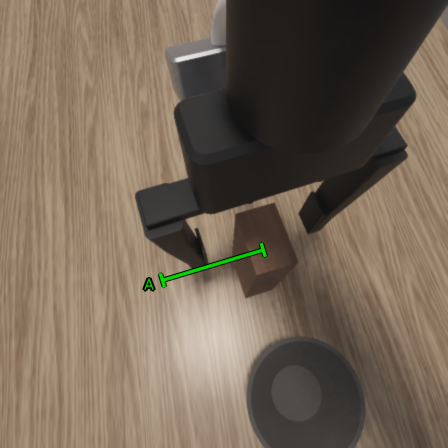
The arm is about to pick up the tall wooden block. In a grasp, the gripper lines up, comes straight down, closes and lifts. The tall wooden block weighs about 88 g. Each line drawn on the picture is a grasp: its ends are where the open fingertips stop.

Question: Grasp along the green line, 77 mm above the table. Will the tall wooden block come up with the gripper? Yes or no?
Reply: No
